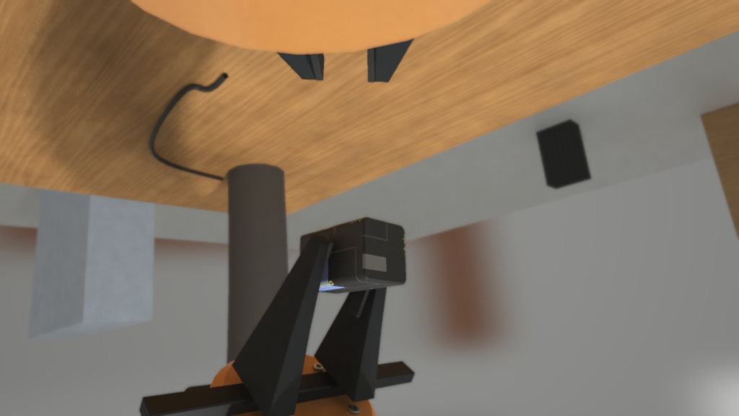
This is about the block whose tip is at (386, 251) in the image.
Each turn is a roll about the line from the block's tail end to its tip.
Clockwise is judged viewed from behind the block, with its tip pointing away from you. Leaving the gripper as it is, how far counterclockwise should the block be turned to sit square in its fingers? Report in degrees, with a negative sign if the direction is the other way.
-4

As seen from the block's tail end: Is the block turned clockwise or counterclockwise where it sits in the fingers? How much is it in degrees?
4° counterclockwise
